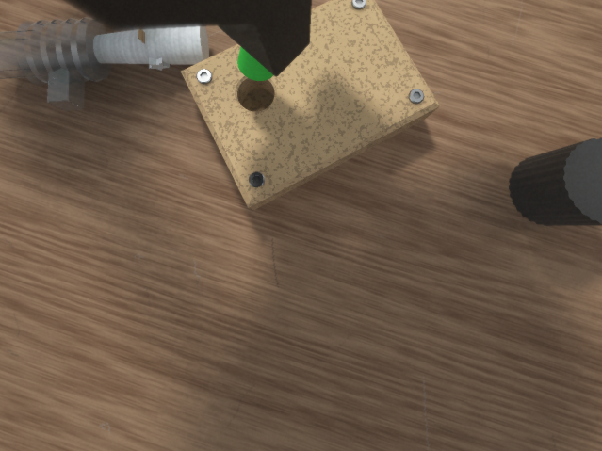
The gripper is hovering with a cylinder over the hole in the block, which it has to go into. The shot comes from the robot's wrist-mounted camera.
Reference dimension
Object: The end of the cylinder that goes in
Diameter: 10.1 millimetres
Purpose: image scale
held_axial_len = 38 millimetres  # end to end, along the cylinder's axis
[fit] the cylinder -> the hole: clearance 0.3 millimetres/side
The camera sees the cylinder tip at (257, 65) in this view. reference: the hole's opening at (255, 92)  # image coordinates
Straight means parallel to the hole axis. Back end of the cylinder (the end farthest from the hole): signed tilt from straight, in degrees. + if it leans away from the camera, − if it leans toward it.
11°
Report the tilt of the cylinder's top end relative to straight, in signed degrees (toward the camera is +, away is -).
-11°
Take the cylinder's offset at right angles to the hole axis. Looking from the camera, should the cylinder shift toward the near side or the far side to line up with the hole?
Near side
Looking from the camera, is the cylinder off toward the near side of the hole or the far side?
Far side
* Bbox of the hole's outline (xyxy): [237, 75, 274, 110]
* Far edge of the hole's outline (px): (250, 75)
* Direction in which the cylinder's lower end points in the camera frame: [-0.26, 0.47, 0.84]
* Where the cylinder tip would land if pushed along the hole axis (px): (261, 83)
